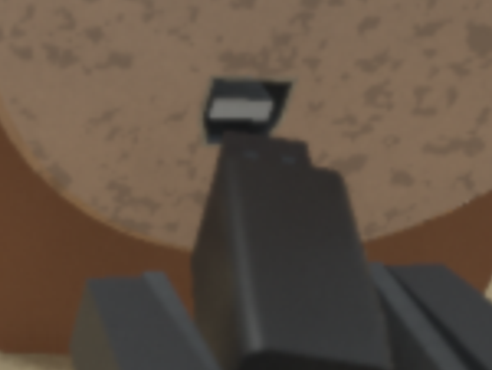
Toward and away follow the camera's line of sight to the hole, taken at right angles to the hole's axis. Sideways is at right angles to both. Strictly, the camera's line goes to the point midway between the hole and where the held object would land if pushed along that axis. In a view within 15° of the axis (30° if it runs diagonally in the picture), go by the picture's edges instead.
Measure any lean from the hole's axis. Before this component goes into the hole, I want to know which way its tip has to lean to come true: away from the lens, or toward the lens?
Toward the lens

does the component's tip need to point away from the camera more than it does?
no

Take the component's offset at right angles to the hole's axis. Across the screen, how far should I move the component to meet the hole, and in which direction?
1.6 mm to the right

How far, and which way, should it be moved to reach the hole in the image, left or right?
1.6 mm right

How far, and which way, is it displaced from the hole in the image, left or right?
1.6 mm left

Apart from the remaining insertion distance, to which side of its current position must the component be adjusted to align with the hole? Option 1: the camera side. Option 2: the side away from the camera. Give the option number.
2

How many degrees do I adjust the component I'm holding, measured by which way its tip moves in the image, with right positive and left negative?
-8°

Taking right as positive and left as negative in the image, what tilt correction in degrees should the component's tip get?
-8°

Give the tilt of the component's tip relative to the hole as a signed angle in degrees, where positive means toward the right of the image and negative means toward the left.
+8°
